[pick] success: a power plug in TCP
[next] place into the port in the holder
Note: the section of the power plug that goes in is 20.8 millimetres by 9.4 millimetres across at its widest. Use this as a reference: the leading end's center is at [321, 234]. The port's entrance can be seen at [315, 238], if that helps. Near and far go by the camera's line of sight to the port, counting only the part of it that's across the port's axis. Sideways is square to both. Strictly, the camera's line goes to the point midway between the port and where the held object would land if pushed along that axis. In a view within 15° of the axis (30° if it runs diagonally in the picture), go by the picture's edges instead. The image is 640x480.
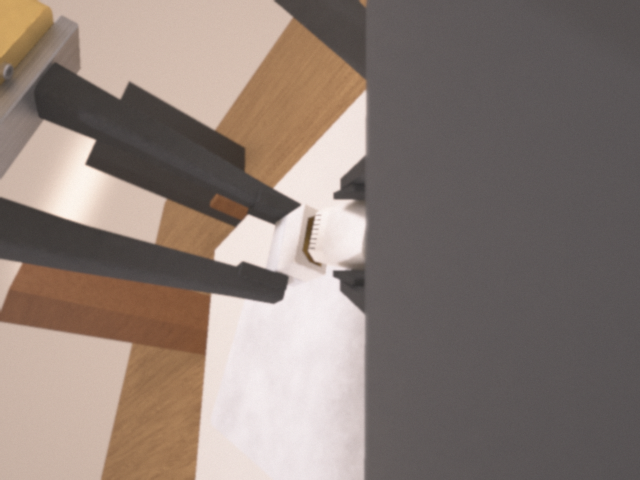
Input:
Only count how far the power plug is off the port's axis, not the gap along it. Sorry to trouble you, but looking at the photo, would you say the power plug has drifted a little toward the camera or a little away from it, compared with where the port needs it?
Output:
toward
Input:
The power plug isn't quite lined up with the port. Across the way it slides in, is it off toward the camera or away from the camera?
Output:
toward
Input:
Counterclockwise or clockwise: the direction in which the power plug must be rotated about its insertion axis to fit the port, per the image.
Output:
clockwise
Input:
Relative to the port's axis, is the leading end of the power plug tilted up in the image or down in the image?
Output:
up
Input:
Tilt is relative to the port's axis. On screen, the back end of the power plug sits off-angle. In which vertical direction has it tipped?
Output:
Down
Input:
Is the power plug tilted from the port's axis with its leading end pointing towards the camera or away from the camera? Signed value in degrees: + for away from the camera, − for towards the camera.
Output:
11
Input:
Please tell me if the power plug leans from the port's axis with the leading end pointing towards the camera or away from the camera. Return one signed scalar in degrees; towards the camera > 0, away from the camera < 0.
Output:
-11
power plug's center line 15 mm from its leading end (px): [347, 234]
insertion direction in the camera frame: [-0.61, 0.30, 0.74]
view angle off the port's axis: 42°
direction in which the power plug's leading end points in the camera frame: [-0.58, -0.01, 0.81]
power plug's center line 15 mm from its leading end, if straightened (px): [348, 221]
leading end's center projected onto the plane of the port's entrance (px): [311, 240]
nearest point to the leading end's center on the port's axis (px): [325, 233]
